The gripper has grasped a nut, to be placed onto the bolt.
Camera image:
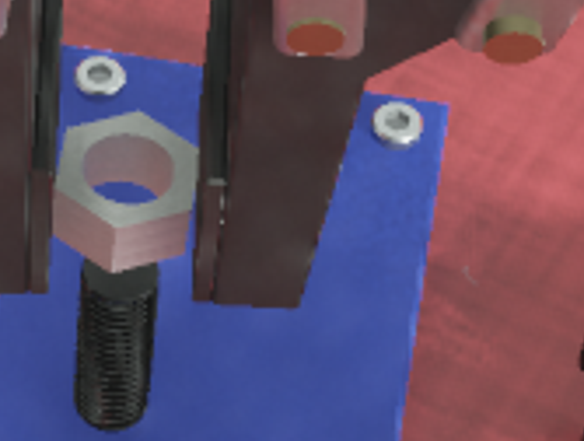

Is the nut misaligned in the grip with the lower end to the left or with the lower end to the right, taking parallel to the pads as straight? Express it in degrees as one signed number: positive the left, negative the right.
2.8

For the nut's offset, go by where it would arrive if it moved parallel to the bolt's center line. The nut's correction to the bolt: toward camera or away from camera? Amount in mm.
Away from camera, 1.2 mm.

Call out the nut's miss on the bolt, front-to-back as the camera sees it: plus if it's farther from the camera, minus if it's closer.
-1.2 mm

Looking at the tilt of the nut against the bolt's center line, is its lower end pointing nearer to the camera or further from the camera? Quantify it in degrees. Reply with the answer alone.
Nearer, 3.6°

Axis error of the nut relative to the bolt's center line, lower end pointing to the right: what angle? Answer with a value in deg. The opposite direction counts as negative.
-2.5

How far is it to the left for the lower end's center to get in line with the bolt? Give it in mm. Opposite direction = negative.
-0.3

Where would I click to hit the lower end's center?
(121, 215)

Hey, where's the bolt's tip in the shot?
(120, 269)

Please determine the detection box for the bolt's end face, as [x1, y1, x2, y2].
[81, 238, 159, 301]

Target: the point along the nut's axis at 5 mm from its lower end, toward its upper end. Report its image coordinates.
(126, 181)

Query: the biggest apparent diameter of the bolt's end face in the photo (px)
78 px

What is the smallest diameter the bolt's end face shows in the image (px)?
63 px

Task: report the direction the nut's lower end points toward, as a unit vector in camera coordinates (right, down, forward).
[-0.02, 0.61, 0.79]

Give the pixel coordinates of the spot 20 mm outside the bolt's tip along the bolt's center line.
(130, 143)

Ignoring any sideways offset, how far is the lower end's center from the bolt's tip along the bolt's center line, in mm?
10.3 mm

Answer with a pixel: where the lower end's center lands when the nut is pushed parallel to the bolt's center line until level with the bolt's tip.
(117, 279)

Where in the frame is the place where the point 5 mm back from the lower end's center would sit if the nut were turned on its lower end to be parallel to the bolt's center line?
(124, 183)

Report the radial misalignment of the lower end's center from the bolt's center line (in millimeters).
1.2 mm
